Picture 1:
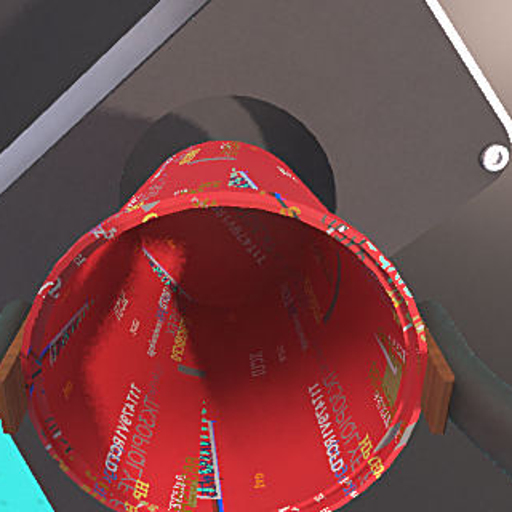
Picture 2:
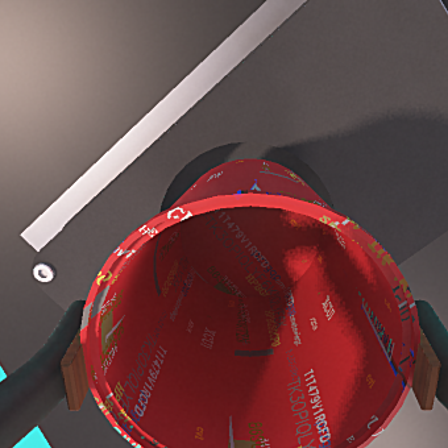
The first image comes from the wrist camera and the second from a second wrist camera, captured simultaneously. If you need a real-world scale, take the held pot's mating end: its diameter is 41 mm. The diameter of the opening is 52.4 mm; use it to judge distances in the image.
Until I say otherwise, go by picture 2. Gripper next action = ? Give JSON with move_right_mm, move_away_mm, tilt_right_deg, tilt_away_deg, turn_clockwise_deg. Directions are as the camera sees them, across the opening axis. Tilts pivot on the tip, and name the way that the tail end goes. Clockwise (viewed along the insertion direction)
{"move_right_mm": -0.9, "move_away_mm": 2.8, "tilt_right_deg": -1, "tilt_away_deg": 0, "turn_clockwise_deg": 0}
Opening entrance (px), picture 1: (227, 208)
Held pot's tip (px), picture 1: (224, 229)
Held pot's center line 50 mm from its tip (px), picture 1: (224, 332)
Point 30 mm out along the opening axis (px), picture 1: (229, 255)
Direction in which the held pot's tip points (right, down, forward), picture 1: [0.00, -0.46, 0.89]
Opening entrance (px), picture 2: (247, 233)
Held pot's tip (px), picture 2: (250, 233)
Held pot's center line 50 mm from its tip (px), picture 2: (250, 315)
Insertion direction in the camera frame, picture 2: [0.01, -0.46, 0.89]
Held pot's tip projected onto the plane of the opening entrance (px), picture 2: (250, 224)
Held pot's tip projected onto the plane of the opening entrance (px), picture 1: (223, 219)

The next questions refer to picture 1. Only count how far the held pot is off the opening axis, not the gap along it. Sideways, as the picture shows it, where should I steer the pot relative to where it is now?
Further right
